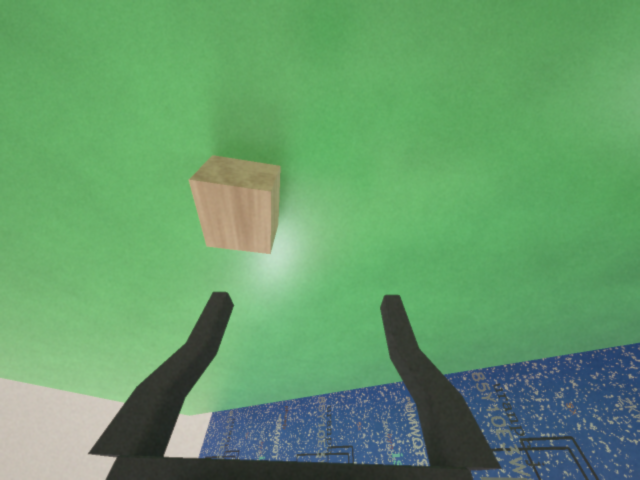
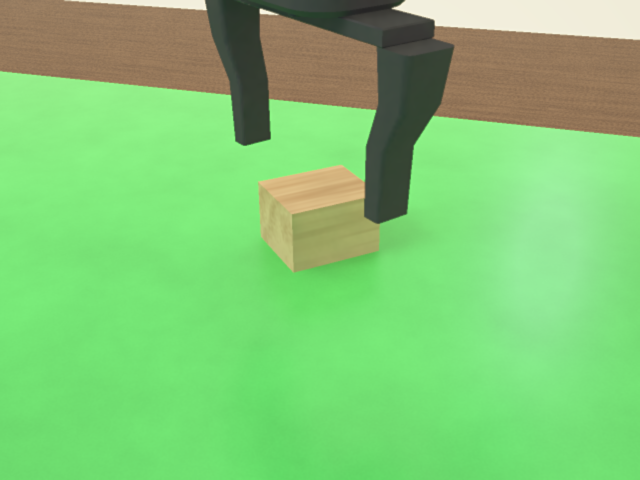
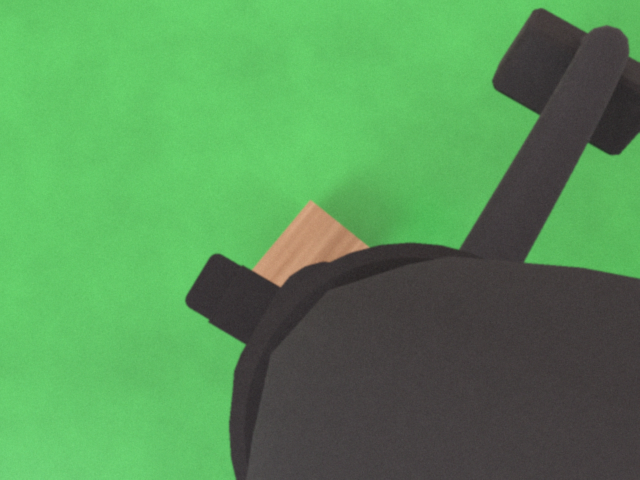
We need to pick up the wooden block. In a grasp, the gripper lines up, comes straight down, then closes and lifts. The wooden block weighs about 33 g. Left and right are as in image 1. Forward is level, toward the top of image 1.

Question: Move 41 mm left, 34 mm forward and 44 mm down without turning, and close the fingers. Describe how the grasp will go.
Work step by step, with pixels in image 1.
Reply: Open fingertips: (172, 203) and (309, 204)
Their height above the table: 16 mm
Way in: clear.
The fingers overlap it by 14 mm from their tips.
Width at the pads: 41 mm
Once gripped, the pads press on it about 10° from head-on.
Weight: about 33 g
Center of mass: (242, 206), 3 mm horizontally from the middle of where it's gripped
The pads can hold that.
Answer: It's held firmly, and lifts cleanly.

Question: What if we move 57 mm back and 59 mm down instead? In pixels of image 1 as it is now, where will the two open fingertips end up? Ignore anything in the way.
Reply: (268, 278) and (358, 279)

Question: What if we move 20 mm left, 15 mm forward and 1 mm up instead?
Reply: (183, 284) and (348, 287)

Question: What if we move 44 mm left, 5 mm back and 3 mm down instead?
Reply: (160, 298) and (302, 300)

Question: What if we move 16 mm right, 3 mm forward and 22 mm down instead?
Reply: (267, 266) and (402, 268)
